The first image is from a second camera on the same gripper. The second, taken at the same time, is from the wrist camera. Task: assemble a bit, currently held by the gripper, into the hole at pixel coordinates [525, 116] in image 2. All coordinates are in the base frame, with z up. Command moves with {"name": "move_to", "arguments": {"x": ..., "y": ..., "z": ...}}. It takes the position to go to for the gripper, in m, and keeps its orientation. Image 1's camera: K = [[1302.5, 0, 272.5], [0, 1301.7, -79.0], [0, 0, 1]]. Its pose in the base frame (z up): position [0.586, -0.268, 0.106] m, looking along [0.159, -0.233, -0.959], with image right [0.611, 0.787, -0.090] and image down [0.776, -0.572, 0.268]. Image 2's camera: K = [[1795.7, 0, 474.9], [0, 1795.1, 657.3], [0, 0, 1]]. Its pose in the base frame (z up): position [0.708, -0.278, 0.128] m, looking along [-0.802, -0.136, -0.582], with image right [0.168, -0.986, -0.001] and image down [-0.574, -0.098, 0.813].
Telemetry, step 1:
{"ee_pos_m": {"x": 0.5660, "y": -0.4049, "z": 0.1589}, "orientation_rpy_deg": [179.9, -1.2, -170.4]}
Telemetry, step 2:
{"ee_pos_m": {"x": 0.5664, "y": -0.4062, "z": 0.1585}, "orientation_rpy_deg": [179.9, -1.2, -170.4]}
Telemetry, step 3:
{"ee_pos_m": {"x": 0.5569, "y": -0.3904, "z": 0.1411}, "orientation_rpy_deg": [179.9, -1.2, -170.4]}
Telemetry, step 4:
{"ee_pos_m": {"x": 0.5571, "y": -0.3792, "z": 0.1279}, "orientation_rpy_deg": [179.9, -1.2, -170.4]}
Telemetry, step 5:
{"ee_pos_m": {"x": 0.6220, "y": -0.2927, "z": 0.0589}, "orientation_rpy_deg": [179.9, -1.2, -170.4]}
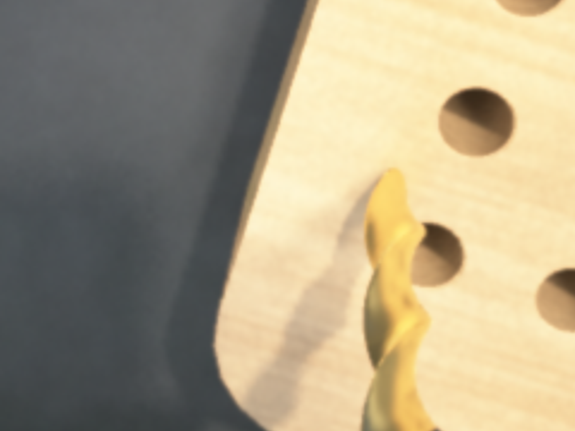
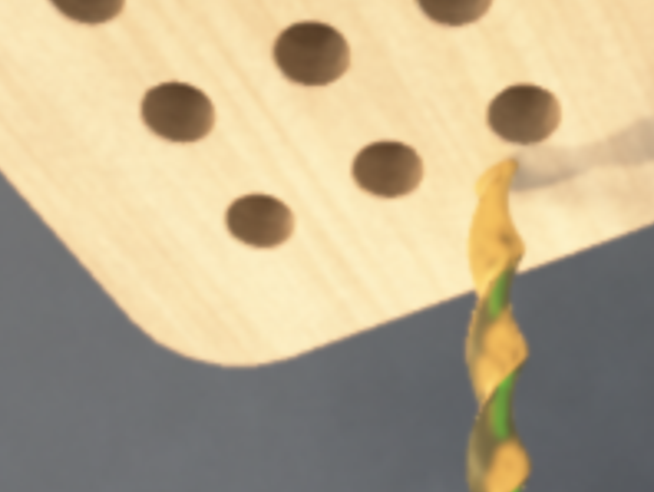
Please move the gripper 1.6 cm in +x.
{"name": "move_to", "arguments": {"x": 0.6380, "y": -0.2927, "z": 0.0589}}
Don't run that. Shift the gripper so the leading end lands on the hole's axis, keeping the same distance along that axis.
{"name": "move_to", "arguments": {"x": 0.6276, "y": -0.2938, "z": 0.0589}}
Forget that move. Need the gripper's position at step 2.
{"x": 0.5664, "y": -0.4062, "z": 0.1585}
